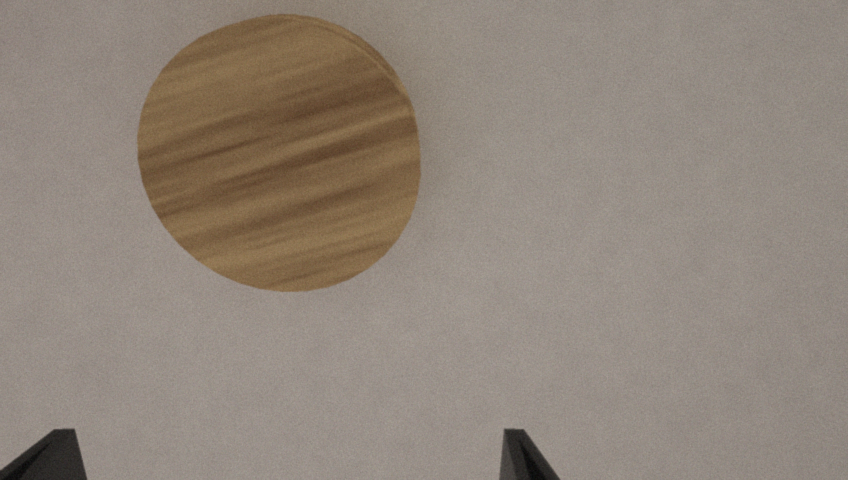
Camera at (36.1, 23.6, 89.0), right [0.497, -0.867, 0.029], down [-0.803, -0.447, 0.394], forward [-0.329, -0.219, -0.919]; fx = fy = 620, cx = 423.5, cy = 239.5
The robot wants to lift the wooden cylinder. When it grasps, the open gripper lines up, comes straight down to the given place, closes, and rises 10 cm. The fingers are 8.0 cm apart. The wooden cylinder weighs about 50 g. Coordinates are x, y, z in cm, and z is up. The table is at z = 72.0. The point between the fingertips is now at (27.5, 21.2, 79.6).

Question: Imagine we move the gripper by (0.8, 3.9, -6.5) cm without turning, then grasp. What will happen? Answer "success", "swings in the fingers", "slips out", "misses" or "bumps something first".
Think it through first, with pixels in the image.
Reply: Open fingertips: (63, 214) and (361, 217)
Their height above the table: 1.1 cm
Way in: a finger hits the wooden cylinder at (374, 261).
Answer: bumps something first

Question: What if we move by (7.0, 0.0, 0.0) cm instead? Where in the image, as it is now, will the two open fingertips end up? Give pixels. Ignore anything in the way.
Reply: (227, 150) and (738, 158)

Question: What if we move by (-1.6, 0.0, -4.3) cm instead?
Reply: (142, 384) and (446, 385)

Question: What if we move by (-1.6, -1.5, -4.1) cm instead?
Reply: (195, 411) and (494, 411)
